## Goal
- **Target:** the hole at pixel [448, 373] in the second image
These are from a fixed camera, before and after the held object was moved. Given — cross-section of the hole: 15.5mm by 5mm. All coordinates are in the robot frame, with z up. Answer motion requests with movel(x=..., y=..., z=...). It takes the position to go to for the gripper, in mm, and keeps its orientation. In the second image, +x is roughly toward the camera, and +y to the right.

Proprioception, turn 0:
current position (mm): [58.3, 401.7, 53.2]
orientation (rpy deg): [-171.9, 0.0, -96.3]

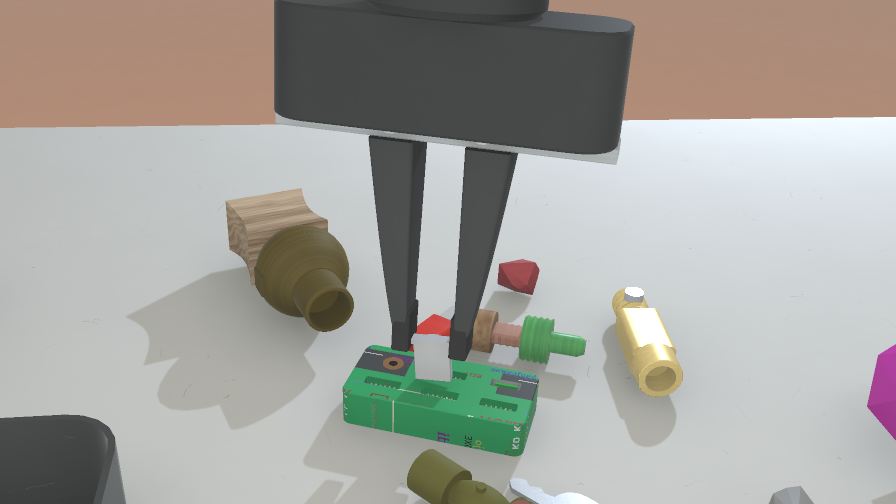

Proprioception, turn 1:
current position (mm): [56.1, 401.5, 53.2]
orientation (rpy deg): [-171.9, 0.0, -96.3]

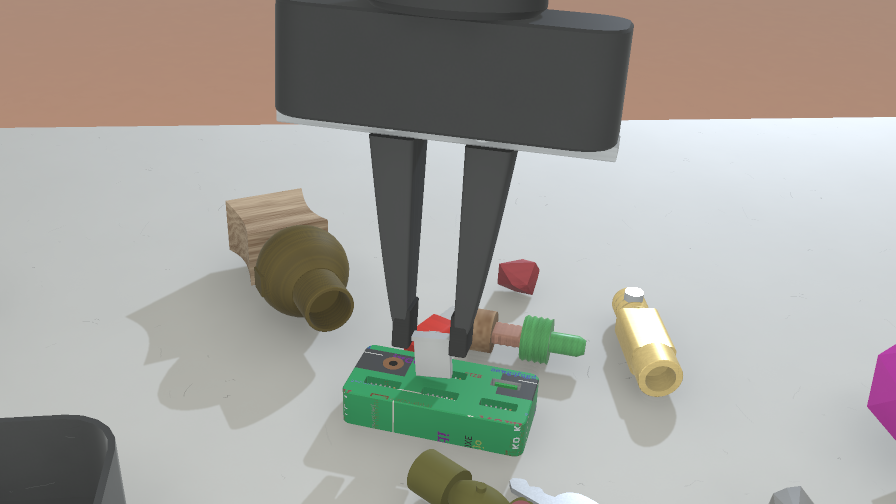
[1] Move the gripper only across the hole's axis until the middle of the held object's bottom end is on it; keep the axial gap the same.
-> movel(x=51.9, y=407.2, z=53.2)
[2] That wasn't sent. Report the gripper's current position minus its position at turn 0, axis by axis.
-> [-2.2, -0.2, 0.0]
